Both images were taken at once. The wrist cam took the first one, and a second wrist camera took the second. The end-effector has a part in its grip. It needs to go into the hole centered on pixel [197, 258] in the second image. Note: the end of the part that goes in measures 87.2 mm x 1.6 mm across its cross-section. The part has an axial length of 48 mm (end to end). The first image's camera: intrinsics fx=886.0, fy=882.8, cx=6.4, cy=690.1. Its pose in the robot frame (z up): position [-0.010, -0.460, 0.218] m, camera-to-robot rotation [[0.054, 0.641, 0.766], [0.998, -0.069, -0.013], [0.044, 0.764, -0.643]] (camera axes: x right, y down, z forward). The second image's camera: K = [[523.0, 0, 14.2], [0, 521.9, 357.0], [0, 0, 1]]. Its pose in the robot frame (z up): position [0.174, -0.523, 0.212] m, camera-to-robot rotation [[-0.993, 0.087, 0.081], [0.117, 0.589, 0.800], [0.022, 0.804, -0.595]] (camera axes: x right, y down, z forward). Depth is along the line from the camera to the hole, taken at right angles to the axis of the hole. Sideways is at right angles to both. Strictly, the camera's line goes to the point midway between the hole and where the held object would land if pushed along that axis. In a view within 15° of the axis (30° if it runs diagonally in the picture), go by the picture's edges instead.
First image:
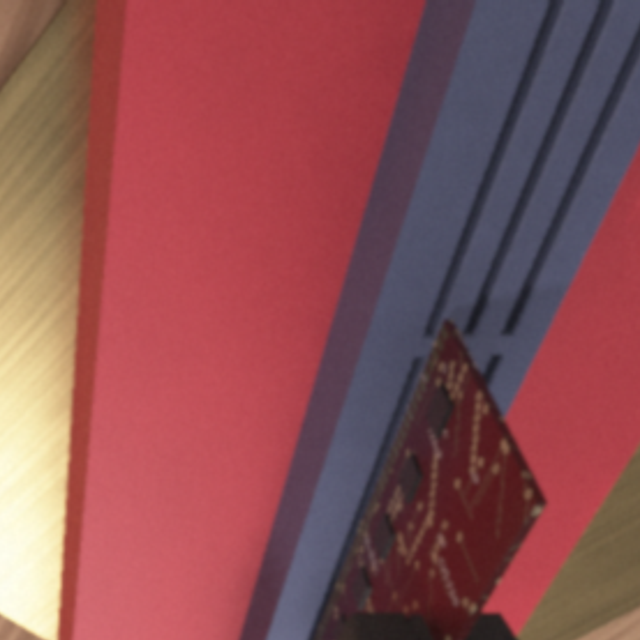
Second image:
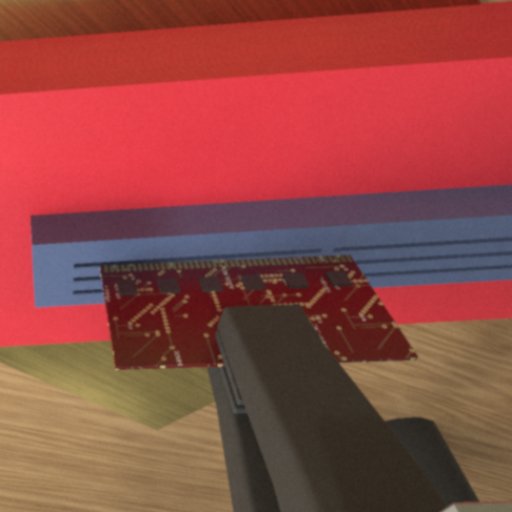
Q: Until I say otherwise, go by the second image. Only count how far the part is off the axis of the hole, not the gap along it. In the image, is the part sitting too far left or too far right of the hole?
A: Right
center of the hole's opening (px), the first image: (348, 545)
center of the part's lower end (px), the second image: (222, 261)
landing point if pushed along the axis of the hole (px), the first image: (364, 513)
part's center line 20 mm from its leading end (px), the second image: (238, 299)
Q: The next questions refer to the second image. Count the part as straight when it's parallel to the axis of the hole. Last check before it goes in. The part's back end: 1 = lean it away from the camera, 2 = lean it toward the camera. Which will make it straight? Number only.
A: 1
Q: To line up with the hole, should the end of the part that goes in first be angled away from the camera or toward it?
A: toward
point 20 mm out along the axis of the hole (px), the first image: (377, 610)
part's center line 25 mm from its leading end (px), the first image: (393, 603)
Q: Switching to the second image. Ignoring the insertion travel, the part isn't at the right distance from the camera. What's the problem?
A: It's too far from the camera.
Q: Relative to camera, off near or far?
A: Far
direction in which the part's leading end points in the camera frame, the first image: [0.04, -0.78, 0.62]
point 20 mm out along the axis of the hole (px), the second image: (211, 300)
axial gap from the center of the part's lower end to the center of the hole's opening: 1.4 mm
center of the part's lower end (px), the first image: (366, 517)
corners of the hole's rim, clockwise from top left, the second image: (79, 264), (318, 249), (316, 253), (79, 268)
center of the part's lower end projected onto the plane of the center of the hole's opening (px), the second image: (221, 258)
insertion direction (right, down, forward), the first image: [-0.04, -0.76, 0.64]
